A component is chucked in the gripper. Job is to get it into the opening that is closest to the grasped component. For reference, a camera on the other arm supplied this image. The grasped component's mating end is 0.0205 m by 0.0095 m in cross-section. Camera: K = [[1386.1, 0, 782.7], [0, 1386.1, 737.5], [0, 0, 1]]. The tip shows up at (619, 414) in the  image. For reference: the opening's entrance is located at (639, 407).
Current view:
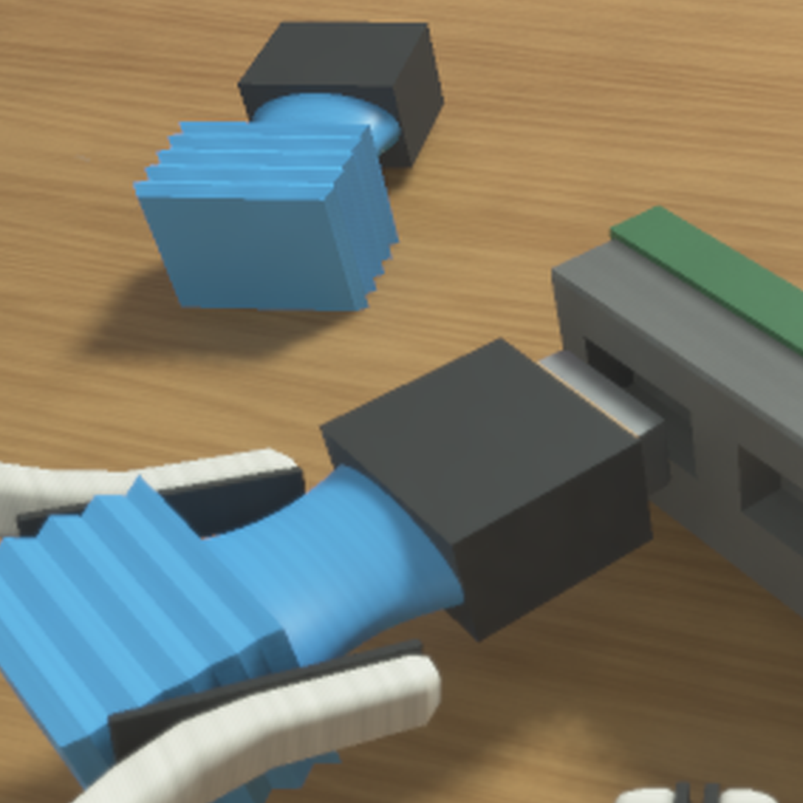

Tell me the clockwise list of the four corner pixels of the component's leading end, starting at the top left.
(568, 350), (664, 419), (671, 478), (578, 409)

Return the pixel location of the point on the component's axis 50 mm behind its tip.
(263, 606)

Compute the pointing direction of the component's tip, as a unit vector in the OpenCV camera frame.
[0.74, -0.52, 0.41]

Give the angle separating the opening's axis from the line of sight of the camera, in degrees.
63 degrees

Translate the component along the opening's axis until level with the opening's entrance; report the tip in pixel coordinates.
(638, 404)

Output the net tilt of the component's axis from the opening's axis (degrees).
0 degrees
